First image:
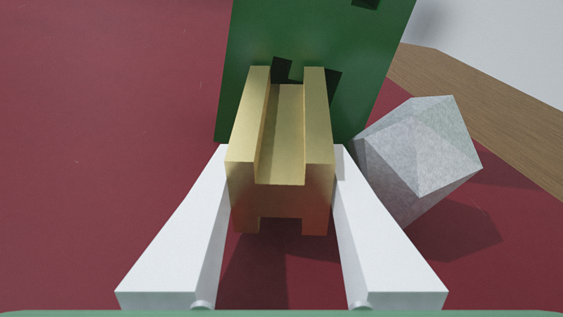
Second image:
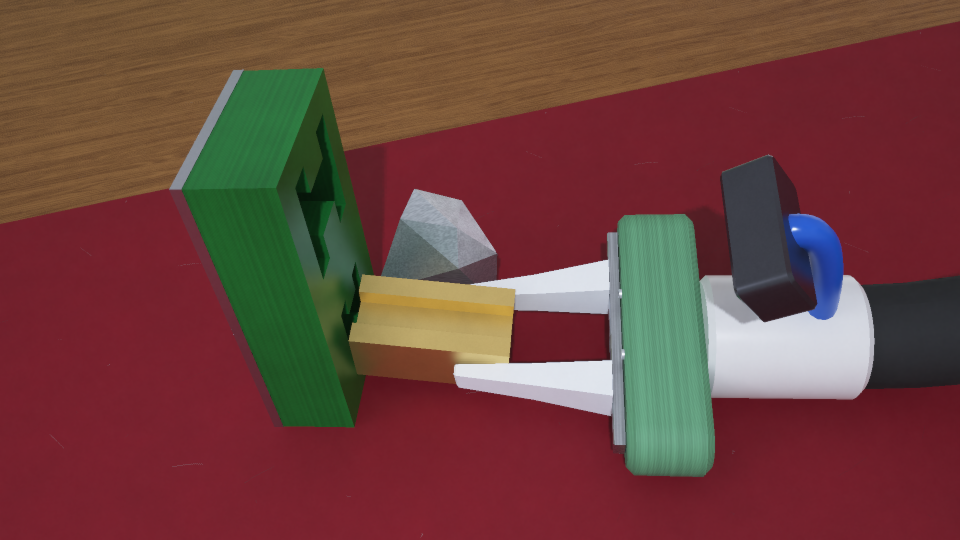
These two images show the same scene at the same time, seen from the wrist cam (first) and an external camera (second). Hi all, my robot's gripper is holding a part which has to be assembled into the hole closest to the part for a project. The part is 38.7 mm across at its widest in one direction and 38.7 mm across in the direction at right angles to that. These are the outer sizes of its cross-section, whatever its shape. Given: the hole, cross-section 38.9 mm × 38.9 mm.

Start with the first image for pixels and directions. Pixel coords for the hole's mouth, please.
[299, 97]

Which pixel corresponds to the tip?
[286, 98]

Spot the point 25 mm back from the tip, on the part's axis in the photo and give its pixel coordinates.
[285, 123]

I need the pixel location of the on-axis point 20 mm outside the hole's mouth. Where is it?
[301, 111]

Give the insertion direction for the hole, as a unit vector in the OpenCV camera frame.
[0.00, -0.54, 0.84]

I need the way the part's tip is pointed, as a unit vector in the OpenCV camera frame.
[0.05, -0.63, 0.78]

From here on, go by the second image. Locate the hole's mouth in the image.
[355, 313]

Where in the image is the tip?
[359, 325]

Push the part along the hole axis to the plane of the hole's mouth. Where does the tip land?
[353, 325]

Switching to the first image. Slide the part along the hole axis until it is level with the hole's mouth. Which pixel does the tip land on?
[286, 96]

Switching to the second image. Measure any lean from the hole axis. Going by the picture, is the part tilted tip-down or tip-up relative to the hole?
tip-up

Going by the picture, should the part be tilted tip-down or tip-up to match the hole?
tip-down

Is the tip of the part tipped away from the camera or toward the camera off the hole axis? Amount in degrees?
5° toward

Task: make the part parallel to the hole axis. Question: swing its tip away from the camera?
yes

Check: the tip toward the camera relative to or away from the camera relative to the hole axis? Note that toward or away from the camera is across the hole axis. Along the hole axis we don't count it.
toward

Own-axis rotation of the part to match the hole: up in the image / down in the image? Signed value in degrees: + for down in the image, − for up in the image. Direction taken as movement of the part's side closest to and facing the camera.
-13
